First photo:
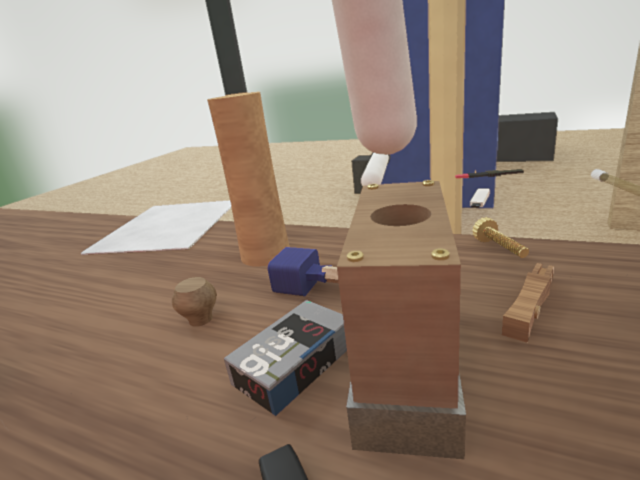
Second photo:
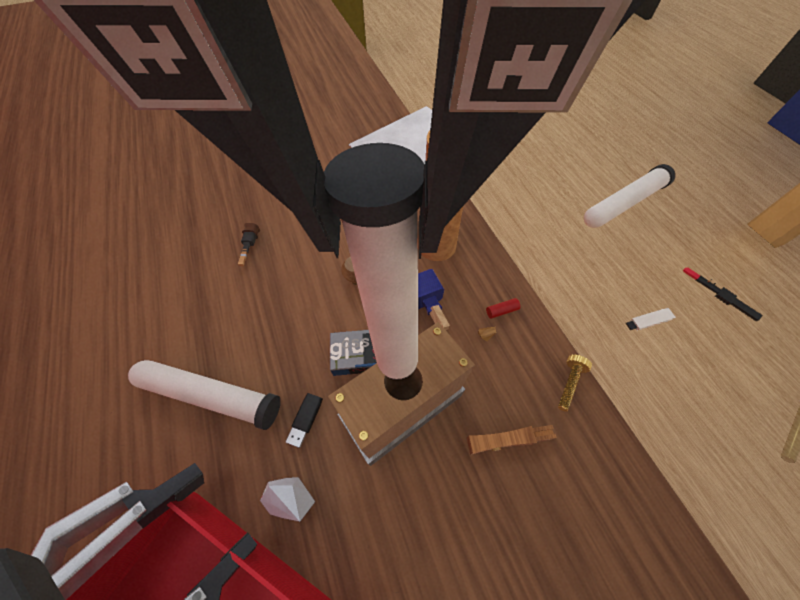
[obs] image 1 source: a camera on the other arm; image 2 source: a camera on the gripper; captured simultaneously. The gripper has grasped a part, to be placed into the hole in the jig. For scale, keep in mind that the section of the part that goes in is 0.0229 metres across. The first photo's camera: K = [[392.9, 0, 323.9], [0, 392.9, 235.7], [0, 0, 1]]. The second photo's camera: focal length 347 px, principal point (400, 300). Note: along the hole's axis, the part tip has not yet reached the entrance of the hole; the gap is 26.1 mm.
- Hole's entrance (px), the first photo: (400, 214)
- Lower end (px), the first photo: (389, 153)
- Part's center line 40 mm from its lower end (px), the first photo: (372, 39)
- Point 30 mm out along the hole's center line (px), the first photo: (396, 141)
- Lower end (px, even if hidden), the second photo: (398, 365)
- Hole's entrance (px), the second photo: (403, 380)
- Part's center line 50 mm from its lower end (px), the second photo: (392, 321)
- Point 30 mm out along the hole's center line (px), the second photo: (403, 365)
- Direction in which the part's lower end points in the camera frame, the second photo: [0.05, 0.56, 0.83]
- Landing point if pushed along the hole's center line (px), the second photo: (398, 378)
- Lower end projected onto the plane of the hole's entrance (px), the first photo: (393, 216)

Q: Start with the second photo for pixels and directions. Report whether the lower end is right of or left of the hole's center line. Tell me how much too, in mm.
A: Left, 3.1 mm

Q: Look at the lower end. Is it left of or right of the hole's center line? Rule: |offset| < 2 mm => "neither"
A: Left

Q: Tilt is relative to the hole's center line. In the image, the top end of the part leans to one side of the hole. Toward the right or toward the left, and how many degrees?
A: Toward the left, 2.6°

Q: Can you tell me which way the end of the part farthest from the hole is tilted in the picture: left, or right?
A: Left

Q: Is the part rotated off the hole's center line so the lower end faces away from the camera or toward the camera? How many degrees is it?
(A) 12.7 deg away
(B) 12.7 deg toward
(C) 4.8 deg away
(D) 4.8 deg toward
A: D

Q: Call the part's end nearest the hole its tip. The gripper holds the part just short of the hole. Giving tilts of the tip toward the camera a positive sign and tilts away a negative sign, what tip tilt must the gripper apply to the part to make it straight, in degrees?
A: -4.8°

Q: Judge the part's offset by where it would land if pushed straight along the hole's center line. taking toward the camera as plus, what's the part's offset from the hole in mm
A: -1.2 mm

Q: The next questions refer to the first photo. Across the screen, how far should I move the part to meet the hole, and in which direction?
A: 2.9 mm to the right
